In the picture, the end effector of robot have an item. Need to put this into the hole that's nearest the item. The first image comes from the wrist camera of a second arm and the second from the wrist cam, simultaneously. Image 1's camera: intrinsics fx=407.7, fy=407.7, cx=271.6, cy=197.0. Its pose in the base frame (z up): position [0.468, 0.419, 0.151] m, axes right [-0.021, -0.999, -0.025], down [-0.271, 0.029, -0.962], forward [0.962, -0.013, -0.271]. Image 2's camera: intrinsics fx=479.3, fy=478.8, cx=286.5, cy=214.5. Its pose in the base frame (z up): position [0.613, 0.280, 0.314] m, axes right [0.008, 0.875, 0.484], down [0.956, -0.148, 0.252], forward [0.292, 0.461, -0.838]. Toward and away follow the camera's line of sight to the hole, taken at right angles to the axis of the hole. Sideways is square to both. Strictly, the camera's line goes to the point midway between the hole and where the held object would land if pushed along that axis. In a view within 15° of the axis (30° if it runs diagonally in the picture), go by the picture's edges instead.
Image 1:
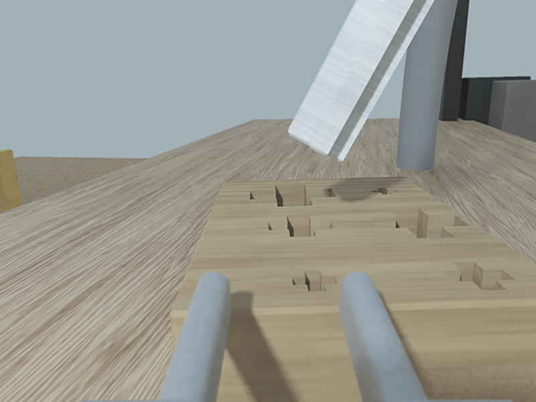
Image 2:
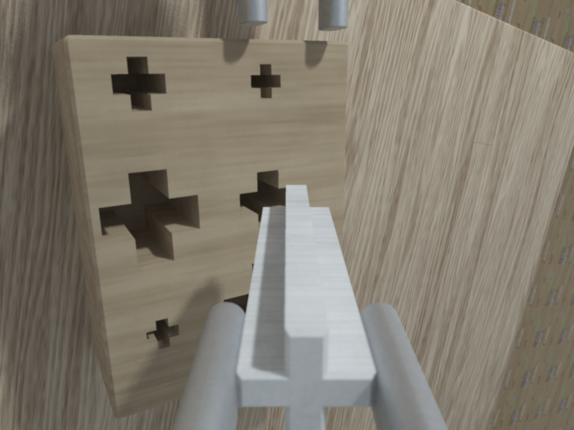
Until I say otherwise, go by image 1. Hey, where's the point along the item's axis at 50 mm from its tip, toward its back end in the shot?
(362, 59)

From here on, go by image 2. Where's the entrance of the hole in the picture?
(268, 201)

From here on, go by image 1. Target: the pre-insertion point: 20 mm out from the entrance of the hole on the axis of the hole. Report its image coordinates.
(299, 190)

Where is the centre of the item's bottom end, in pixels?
(313, 147)

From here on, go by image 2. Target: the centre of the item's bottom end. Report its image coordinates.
(295, 215)

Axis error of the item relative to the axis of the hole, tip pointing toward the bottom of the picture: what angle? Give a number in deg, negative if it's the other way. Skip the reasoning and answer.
-15.4

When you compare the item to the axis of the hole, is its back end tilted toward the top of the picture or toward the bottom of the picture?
Down

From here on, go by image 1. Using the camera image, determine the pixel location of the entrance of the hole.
(300, 225)

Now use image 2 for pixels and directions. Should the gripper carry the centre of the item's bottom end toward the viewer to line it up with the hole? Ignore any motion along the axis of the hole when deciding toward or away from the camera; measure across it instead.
No

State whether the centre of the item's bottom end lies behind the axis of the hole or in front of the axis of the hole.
In front

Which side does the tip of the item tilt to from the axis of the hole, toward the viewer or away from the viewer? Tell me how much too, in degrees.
Away, 24.9°

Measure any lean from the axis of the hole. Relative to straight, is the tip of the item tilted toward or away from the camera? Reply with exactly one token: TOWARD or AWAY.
AWAY

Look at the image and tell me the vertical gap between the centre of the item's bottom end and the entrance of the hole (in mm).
44.5 mm

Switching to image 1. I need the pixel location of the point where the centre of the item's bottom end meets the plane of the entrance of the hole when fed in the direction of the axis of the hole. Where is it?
(313, 227)

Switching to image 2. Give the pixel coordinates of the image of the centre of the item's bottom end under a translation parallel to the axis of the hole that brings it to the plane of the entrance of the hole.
(257, 196)

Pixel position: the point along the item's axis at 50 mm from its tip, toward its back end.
(298, 254)
